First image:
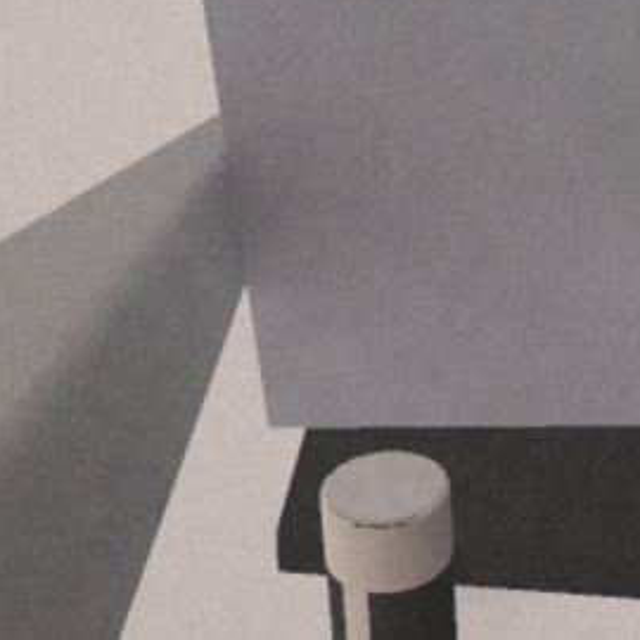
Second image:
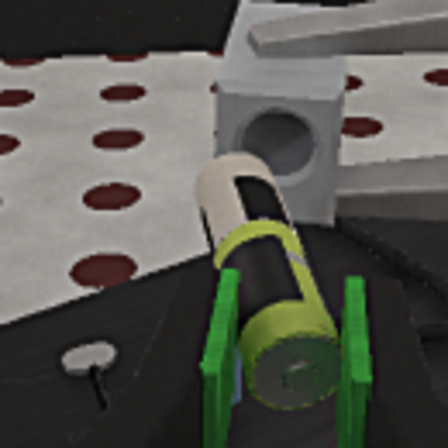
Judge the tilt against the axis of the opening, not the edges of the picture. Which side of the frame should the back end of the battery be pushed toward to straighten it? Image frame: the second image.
Left
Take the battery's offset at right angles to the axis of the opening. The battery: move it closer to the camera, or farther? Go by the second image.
Farther
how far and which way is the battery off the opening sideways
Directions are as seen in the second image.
6.9 mm left
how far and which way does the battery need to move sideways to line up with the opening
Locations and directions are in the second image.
6.9 mm right
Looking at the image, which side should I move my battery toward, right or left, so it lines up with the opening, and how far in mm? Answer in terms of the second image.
Right, 6.9 mm
